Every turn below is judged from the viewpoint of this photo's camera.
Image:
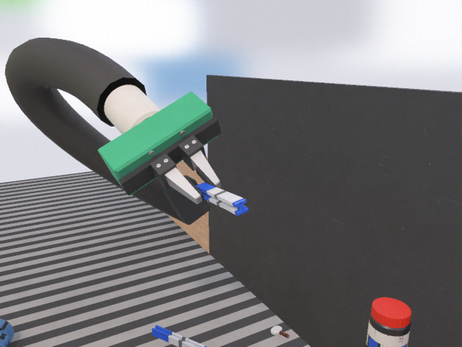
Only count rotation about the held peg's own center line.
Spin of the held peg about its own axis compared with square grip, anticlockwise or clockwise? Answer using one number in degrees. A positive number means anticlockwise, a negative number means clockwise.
-14
